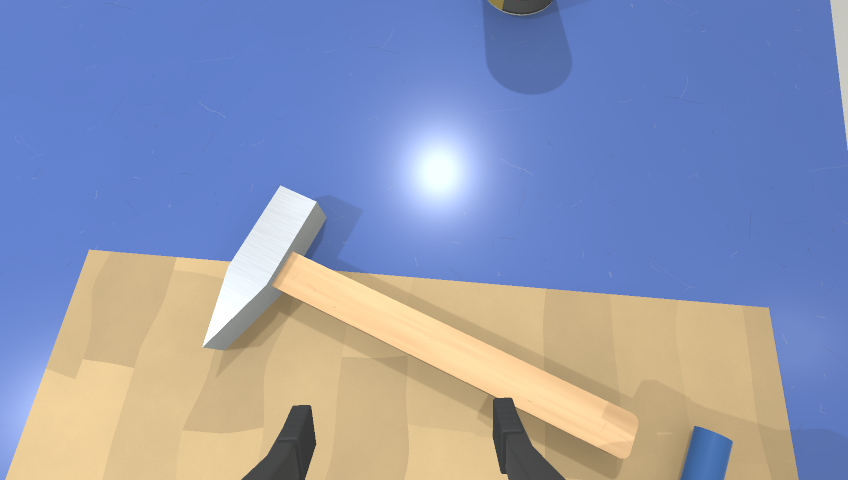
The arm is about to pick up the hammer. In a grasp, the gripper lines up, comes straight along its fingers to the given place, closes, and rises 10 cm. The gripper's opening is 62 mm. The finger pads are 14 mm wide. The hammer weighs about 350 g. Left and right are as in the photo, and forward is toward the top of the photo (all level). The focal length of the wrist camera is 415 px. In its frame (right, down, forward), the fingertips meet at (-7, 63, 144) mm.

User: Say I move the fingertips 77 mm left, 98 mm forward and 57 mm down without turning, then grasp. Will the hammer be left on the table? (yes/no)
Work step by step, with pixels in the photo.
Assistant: Open fingertips: (218, 221) and (329, 217)
Their height above the table: 18 mm
Way in: clear.
The fingers overlap it by 12 mm from their tips.
Width at the pads: 32 mm
Once gripped, the pads press on it head-on.
Weight: about 350 g
Center of mass: (290, 267)
The pads can hold that.
Answer: no

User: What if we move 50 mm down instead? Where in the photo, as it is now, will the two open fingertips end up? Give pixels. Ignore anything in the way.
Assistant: (343, 413) and (477, 408)

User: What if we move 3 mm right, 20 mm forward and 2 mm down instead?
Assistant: (327, 363) and (496, 357)

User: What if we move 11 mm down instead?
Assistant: (321, 421) and (488, 415)
